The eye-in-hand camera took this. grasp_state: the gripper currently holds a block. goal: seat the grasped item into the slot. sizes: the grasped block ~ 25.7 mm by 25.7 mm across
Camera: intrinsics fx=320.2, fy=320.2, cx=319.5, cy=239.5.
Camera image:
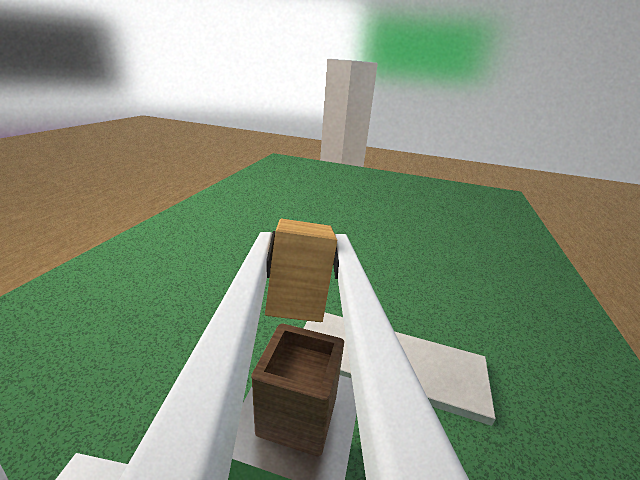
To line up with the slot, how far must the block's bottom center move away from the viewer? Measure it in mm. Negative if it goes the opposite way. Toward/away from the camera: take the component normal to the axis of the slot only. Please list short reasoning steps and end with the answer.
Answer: Bottom at (294, 307), slot at (301, 356)
Gap along the axis ≈ 19.1 mm
Pushed straight in, it lands at (293, 335)
Its miss has a component of 20.3 px away from the viewer
Scale that way ≈ 1.59 px/mm
Offset = 20.3 / 1.59 = 12.8 mm
So: -12.8

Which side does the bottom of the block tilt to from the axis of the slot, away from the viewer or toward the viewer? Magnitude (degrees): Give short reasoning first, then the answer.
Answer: If it were straight, the block would be seen about 49° from end-on
It's seen about 64° from end-on
Its upper end leans 64 - 49 = 15° away from the viewer, so its bottom points toward the viewer
So: toward, 15°

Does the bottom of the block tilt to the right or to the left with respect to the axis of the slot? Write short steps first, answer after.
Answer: Bottom at (294, 307)
30 mm back along its center line: (303, 247)
If it were straight, that would be at (296, 253)
The difference has a component of 6.8 px to the right
At about 2.26 px/mm, that's 6.8 / 2.26 = 3.0 mm
Its upper end leans asin(3.0 / 30) = 6° that way, so its bottom points to the left
So: left

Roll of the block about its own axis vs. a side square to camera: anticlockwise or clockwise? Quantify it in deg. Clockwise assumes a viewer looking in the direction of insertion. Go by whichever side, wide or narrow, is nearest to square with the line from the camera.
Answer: anticlockwise, 3°

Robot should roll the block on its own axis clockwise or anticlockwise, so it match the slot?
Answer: clockwise
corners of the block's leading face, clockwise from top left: (271, 293), (317, 299), (320, 322), (266, 316)
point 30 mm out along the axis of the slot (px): (303, 308)
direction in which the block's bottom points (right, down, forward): [-0.16, 0.96, 0.23]
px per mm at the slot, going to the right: 2.1
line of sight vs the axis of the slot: 40°
